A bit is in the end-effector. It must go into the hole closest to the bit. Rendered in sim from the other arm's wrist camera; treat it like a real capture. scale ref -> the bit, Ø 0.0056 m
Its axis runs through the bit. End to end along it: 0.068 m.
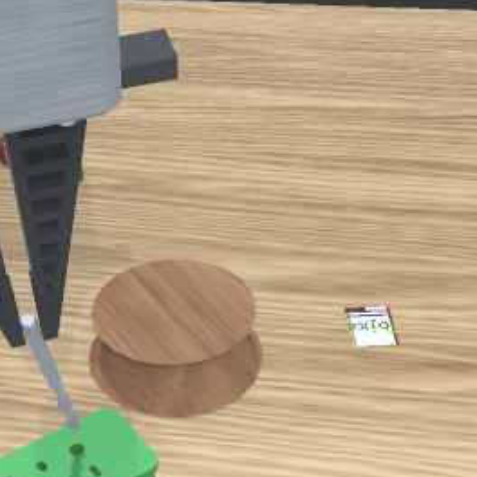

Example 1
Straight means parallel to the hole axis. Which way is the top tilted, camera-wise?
Toward the camera.
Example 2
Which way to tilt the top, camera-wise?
Away from the camera.
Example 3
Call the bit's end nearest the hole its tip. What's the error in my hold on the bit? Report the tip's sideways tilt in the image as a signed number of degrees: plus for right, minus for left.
7°
